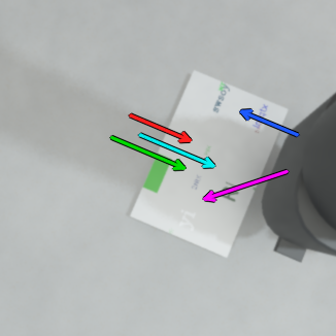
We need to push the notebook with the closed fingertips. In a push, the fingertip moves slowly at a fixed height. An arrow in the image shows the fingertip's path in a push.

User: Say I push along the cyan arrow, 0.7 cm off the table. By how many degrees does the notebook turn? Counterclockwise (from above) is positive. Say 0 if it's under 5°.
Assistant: 0
